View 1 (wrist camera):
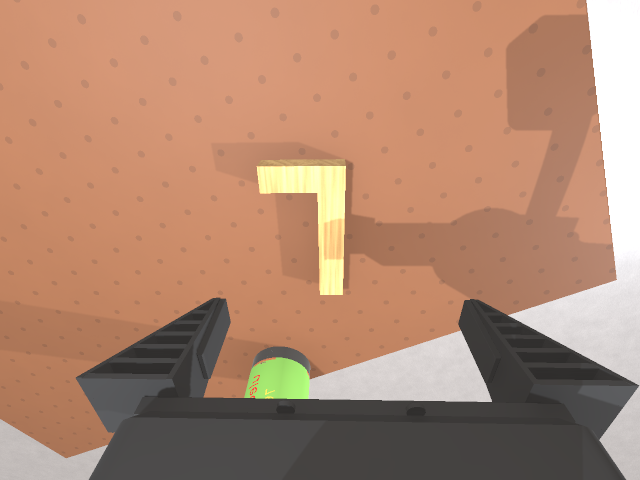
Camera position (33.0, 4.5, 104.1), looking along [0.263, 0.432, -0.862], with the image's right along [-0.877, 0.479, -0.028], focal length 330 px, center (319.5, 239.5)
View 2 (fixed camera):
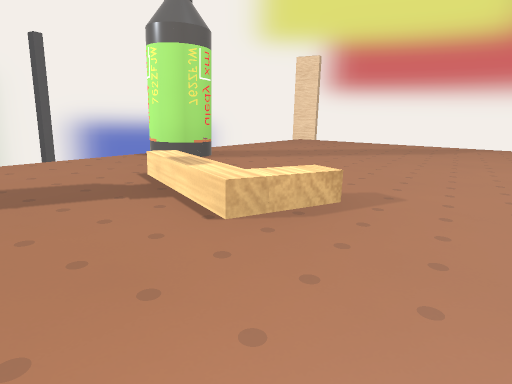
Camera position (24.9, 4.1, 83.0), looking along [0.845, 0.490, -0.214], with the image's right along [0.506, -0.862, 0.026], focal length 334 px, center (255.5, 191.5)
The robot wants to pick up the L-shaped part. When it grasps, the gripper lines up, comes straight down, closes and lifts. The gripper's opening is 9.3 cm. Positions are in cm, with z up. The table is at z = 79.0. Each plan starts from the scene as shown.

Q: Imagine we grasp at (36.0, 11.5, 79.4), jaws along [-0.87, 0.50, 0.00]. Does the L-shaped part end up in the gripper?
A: No.

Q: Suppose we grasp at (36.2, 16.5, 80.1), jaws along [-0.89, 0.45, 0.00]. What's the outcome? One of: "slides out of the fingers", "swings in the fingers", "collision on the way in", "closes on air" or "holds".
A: holds

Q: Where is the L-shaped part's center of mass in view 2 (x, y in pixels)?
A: (218, 177)

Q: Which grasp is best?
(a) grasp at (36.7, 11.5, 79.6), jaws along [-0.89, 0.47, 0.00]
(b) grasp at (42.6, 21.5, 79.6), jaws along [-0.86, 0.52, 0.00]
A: (b)
